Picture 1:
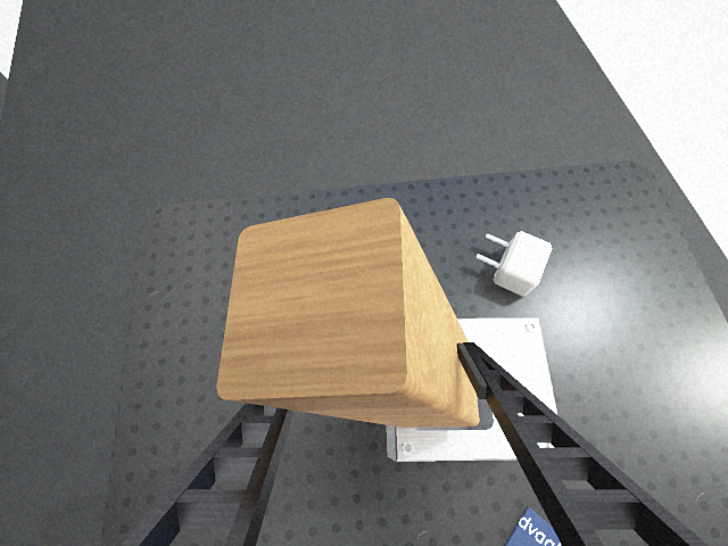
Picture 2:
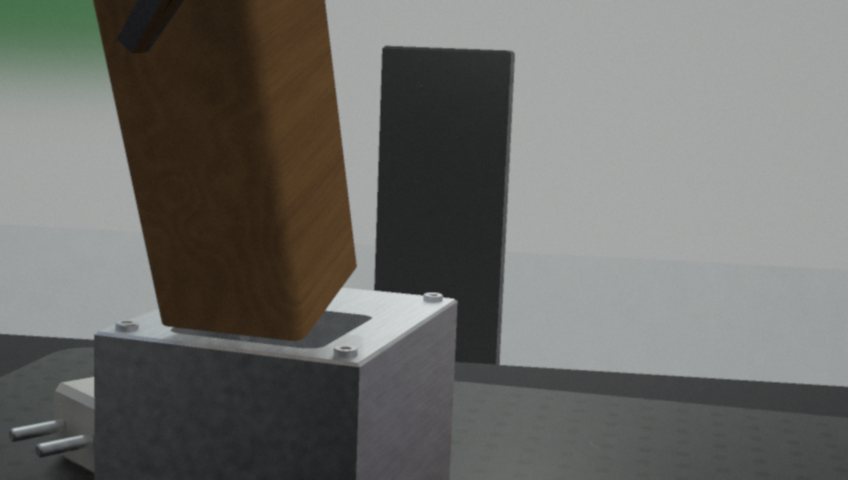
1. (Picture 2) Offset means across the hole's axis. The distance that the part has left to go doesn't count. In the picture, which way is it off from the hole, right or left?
left
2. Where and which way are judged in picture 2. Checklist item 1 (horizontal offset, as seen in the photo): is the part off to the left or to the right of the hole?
Left
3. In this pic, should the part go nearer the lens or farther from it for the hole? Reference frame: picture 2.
Farther
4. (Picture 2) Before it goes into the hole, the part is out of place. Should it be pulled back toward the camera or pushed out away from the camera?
Pushed out
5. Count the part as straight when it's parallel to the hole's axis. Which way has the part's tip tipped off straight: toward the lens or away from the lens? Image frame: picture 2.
Away from the lens, by 18.2°.
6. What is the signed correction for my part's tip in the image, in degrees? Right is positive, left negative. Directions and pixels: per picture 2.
-8.8°
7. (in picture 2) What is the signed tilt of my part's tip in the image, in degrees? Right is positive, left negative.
8.8°
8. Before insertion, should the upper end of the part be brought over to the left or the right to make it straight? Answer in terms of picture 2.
right
